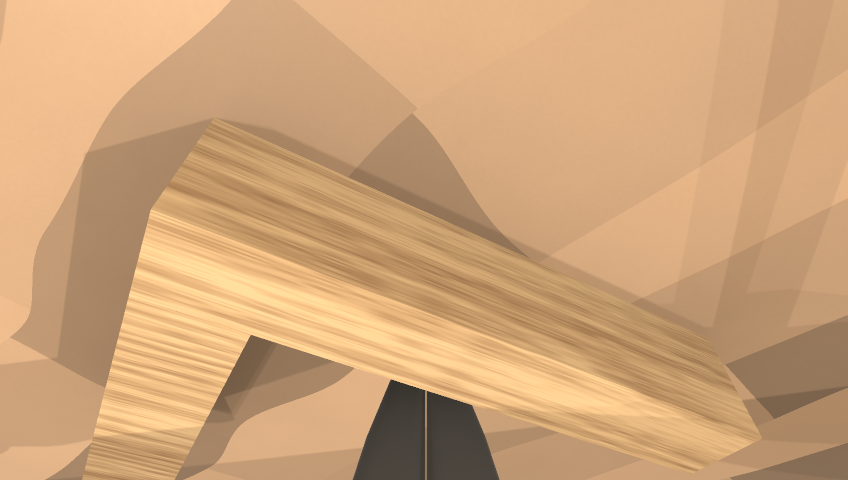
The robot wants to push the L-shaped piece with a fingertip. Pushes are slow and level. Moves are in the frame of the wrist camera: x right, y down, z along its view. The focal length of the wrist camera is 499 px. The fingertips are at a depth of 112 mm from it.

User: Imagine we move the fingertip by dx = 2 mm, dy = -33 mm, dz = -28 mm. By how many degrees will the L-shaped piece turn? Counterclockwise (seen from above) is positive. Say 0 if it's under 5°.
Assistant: 30
